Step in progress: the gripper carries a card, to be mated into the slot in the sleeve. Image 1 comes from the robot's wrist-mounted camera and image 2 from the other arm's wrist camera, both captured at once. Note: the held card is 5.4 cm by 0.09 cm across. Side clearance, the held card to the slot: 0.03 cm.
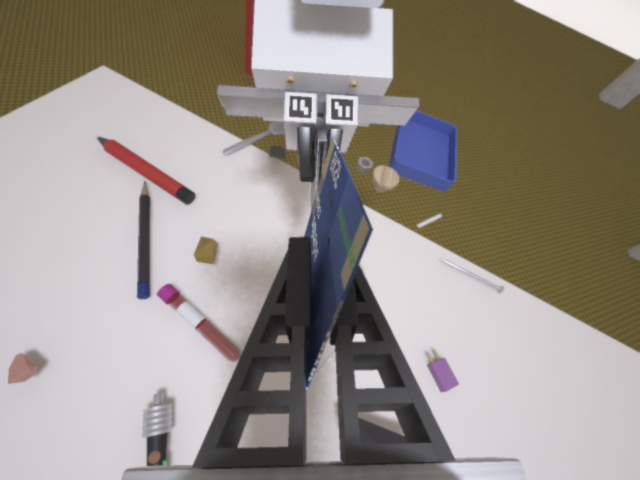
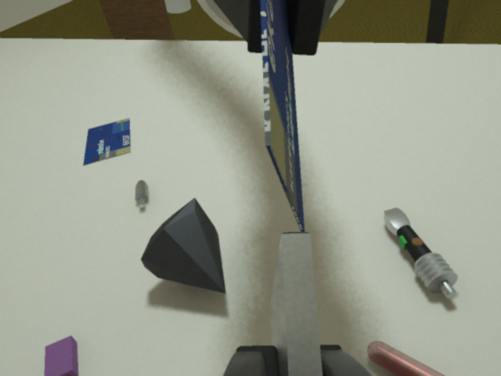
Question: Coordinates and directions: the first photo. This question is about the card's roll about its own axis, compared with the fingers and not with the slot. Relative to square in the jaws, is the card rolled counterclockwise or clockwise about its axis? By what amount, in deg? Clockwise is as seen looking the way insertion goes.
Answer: clockwise, 15.6 degrees
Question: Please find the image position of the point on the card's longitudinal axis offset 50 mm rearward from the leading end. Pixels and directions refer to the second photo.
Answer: (280, 20)
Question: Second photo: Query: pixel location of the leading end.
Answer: (290, 203)
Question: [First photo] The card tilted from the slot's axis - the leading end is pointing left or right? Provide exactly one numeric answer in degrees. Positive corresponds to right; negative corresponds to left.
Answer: -0.9
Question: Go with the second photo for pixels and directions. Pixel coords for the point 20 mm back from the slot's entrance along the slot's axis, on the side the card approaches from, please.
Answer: (279, 194)
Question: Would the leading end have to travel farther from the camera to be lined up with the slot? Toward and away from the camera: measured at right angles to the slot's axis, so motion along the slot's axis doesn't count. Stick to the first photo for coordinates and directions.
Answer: yes
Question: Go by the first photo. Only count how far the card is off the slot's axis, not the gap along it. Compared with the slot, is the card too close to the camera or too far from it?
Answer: Too close
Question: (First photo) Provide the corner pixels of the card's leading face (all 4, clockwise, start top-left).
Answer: (331, 139), (333, 140), (305, 236), (303, 236)
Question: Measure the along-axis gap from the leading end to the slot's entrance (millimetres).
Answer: 14.1 mm
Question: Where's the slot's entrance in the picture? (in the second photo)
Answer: (284, 278)
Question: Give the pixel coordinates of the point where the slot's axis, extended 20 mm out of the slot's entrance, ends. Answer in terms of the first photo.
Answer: (320, 212)
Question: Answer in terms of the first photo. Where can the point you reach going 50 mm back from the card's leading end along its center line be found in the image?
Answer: (323, 246)
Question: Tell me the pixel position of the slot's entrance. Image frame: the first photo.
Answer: (318, 193)
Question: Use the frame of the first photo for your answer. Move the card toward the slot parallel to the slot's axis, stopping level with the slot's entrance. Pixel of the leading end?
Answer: (316, 179)
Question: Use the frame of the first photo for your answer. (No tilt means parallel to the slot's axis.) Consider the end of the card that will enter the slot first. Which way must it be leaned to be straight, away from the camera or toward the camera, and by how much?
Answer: Toward the camera, 5.7°
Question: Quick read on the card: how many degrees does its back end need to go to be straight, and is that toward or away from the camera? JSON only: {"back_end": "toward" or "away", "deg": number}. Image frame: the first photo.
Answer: {"back_end": "away", "deg": 5.7}
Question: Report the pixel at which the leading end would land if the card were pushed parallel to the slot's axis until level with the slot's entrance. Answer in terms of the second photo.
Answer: (295, 268)
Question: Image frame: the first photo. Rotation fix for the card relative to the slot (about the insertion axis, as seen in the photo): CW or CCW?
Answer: CCW
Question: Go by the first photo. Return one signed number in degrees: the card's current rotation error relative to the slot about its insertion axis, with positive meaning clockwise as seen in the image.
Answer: 11.8
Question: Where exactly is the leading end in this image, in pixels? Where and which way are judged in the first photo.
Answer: (317, 192)
